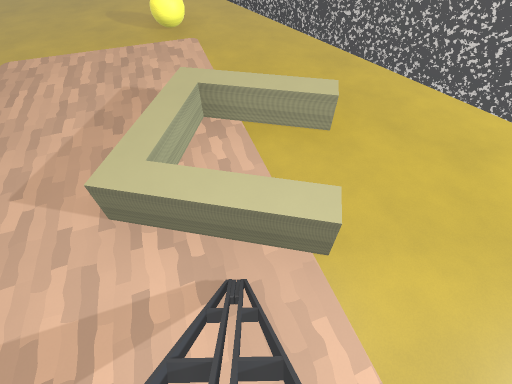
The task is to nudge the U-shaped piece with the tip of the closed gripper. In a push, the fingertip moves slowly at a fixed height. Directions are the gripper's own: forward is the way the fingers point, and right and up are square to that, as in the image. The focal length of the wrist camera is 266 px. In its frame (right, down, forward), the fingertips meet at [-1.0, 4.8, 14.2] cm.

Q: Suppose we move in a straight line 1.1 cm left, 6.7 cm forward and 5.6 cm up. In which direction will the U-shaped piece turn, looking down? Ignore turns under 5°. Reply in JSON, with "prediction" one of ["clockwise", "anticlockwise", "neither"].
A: {"prediction": "neither"}
